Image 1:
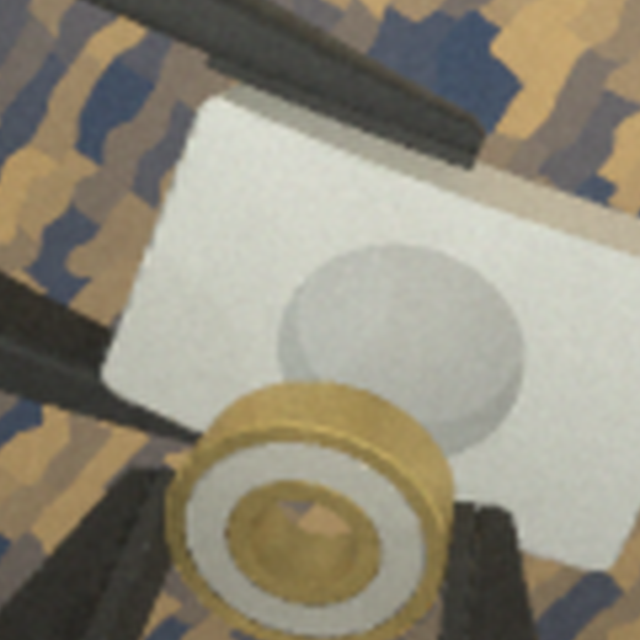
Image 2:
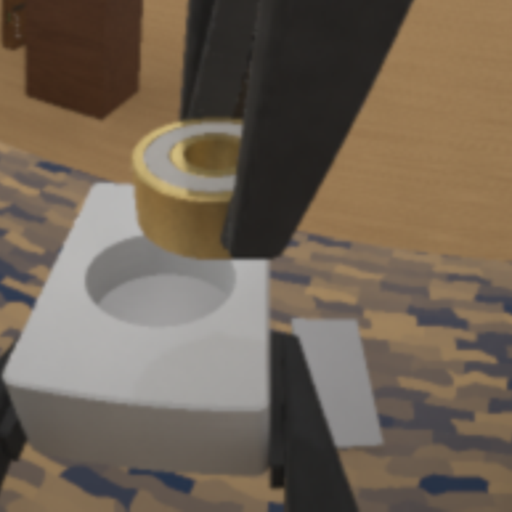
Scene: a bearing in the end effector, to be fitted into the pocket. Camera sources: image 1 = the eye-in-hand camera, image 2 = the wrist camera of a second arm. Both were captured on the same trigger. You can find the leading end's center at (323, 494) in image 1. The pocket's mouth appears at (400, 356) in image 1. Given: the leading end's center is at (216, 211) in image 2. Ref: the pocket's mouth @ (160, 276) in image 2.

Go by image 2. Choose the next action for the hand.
Move the bearing 8 mm to the left and 3 mm away from the viewer. Then push it straight in.
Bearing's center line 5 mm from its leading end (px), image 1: (312, 522)
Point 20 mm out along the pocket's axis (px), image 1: (368, 450)
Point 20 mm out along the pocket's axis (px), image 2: (148, 159)
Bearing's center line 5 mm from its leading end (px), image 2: (215, 179)
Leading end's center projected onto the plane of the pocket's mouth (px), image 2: (220, 286)
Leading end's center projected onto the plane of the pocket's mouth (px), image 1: (349, 428)
